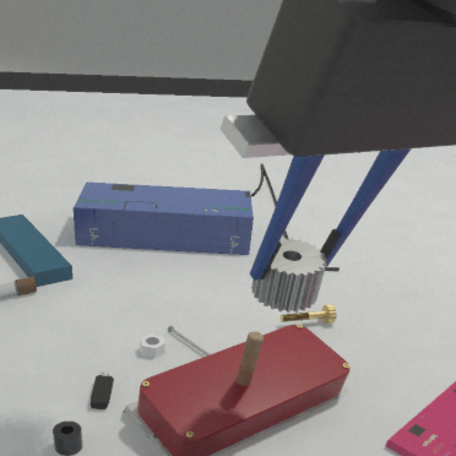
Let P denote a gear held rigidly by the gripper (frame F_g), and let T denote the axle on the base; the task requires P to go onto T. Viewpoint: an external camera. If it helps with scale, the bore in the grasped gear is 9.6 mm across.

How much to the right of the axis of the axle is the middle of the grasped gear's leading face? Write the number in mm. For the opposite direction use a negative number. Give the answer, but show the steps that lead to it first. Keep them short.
Leading end at (284, 292), axle at (256, 335)
Gap along the axis ≈ 31.0 mm
Pushed straight on, it lands at (270, 338)
Its miss has a component of 14.4 px to the right
Scale that way ≈ 1.8 px/mm
Offset = 14.4 / 1.8 = 8.0 mm
Final answer: +8.0

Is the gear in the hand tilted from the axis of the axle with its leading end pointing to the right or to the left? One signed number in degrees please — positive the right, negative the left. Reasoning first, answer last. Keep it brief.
Leading end at (284, 292)
20 mm back along its center line: (291, 259)
If it were straight, that would be at (294, 259)
The difference has a component of 2.7 px to the left
At about 2.02 px/mm, that's 2.7 / 2.02 = 1.3 mm
Its tail end leans asin(1.3 / 20) = 4° that way, so its leading end points to the right
Final answer: +4
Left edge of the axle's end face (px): (249, 333)
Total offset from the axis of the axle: 8.0 mm
